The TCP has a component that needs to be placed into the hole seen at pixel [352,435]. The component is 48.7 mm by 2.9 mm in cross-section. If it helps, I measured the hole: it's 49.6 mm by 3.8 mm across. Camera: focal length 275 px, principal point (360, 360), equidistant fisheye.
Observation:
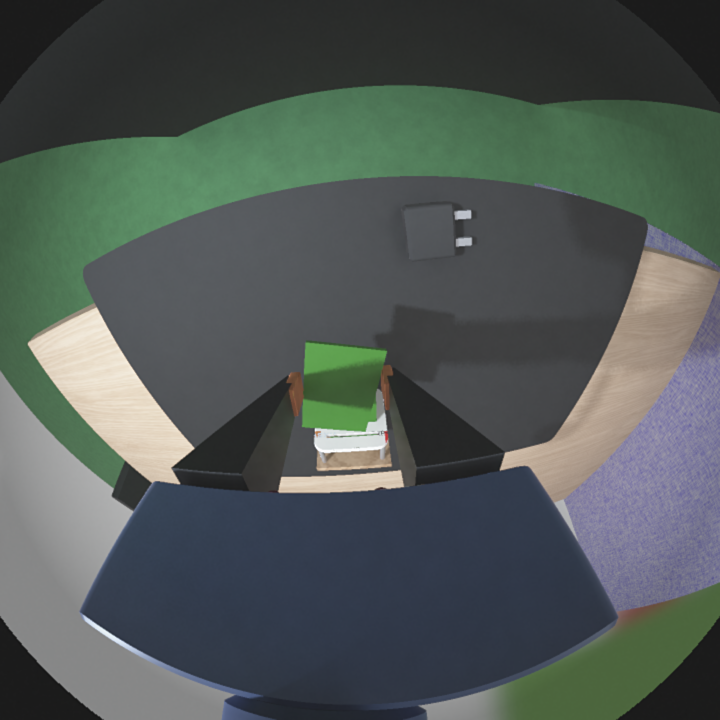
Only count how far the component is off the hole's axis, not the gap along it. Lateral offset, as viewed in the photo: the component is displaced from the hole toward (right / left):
Left
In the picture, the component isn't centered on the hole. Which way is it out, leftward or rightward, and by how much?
Leftward, 13.9 mm
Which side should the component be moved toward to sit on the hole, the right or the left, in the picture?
right
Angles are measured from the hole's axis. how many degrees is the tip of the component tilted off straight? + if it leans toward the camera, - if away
+3°
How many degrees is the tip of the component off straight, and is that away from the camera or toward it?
3°, toward the camera
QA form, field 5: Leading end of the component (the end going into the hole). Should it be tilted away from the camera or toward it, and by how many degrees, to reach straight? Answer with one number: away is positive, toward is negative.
3°
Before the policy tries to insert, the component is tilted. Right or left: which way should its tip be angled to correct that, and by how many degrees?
Right, 13 degrees
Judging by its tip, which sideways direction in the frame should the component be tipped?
Right
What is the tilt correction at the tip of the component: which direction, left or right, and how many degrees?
Right, 13°
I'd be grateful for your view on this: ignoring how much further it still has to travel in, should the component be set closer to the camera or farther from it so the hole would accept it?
farther
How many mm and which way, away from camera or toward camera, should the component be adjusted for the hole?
21.6 mm away from the camera.
